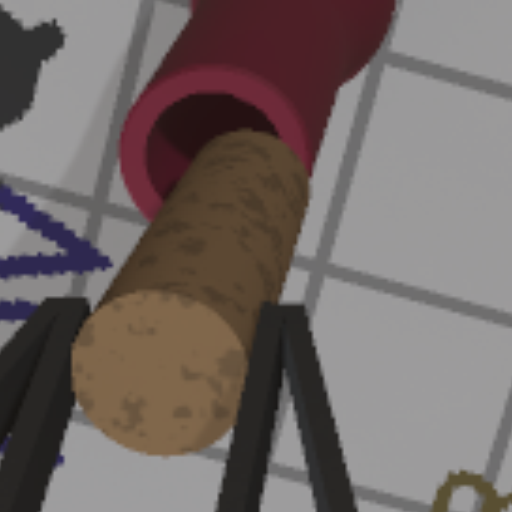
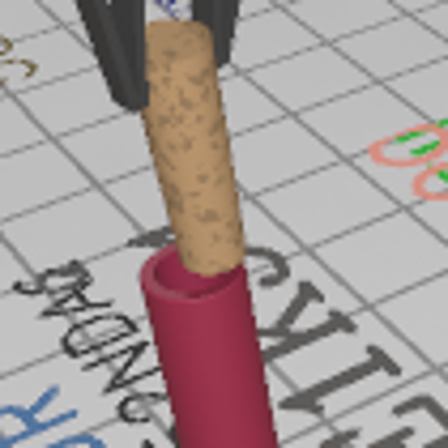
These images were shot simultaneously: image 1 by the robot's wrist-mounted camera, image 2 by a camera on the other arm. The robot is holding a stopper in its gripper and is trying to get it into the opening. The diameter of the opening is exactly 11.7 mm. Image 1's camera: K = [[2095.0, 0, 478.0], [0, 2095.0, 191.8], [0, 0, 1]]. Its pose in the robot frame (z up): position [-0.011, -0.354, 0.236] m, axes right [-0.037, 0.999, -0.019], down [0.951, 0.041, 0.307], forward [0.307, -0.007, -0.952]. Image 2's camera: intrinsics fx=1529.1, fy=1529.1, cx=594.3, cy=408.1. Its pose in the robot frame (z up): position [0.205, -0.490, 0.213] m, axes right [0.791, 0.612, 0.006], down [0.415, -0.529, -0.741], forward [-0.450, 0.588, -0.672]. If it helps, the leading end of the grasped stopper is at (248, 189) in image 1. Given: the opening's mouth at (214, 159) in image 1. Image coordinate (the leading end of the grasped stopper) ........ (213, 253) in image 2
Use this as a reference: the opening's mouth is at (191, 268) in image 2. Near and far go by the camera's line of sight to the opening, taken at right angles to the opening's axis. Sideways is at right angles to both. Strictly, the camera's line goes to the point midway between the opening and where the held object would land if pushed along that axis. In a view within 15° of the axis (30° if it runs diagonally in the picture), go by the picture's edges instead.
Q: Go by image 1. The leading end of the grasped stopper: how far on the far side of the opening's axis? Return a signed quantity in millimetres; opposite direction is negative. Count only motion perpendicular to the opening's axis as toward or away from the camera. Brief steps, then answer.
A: Image 1: leading end at (248, 189), opening at (214, 159)
Image 2: leading end at (213, 253), opening at (191, 268)
Let g be the gap along the axis, d the offset away from image 1's camera, and s the offset to the right in image 1
s ≈ 3.6 mm
In image 1 it looks 1.0 mm out along the axis: 0.32 g + 0.95 d - 0.03 s = 1.0
In image 2 it looks 1.7 mm out along the axis: 0.81 g - 0.57 d + 0.12 s = 1.7
Solving: g = 1.9 mm, d = 0.5 mm
Answer: 0.5
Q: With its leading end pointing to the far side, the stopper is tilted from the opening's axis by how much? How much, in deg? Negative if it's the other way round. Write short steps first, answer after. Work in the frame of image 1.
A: Leading end at (248, 189)
30 mm back along its center line: (180, 331)
If it were straight, that would be at (195, 321)
The difference has a component of 15.1 px to the far side
At about 13.38 px/mm, that's 15.1 / 13.38 = 1.1 mm
Its rear end leans asin(1.1 / 30) = 2° that way, so its leading end points to the near side
Answer: -2
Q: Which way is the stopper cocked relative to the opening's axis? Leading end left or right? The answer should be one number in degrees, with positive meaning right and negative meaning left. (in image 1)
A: 1
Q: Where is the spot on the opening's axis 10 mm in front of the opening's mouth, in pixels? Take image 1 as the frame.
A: (197, 196)
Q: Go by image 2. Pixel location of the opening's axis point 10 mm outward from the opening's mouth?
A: (180, 215)
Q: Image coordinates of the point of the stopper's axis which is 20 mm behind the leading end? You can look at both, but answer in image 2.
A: (189, 145)
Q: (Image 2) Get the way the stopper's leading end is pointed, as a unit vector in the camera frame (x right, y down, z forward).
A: [-0.01, 0.71, 0.70]
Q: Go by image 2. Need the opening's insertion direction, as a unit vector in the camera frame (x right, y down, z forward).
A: [-0.01, 0.74, 0.67]
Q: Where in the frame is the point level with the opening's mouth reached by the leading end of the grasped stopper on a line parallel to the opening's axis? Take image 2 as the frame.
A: (215, 263)
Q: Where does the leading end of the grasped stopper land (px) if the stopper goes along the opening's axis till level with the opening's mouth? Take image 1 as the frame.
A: (251, 181)
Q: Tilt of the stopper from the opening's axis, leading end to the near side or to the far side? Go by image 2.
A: Far side
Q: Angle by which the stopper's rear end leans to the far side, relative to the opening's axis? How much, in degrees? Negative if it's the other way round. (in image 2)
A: -2
